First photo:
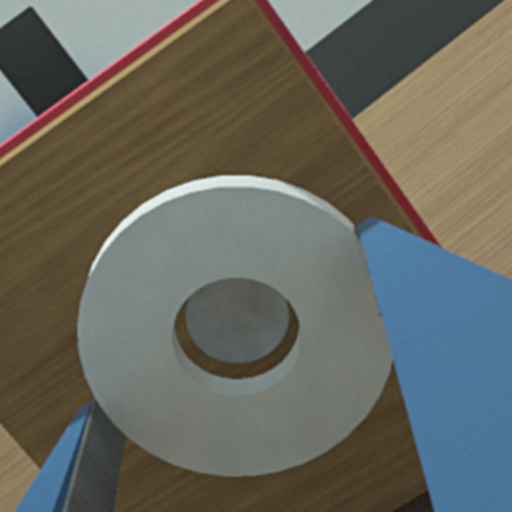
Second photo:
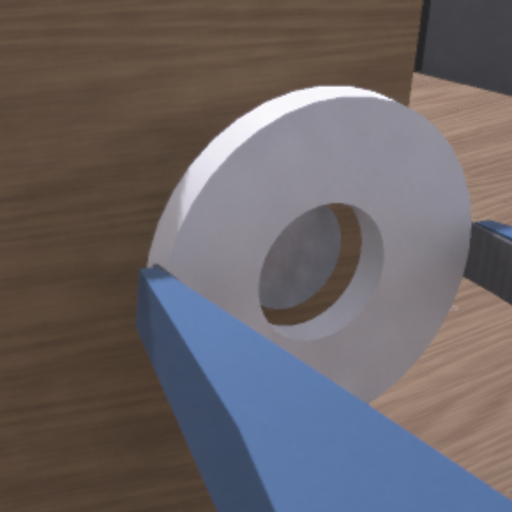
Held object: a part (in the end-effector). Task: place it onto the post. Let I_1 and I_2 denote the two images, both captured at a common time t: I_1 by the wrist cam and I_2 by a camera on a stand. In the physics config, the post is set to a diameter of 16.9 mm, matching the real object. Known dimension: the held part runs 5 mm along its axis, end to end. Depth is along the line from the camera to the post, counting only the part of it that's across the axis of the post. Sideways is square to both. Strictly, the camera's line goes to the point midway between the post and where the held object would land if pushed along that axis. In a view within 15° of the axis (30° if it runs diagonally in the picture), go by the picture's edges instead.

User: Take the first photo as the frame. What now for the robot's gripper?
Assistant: It's lined up and straight, so push it straight on.
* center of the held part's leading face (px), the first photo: (236, 322)
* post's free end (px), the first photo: (237, 316)
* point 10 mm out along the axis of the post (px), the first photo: (236, 342)
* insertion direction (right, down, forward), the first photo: [0.01, -0.29, 0.96]
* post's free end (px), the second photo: (290, 253)
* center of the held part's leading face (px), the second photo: (300, 259)
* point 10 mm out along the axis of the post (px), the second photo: (329, 277)
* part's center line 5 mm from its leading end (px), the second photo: (320, 272)
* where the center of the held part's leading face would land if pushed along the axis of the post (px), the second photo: (290, 253)
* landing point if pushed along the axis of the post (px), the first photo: (237, 315)
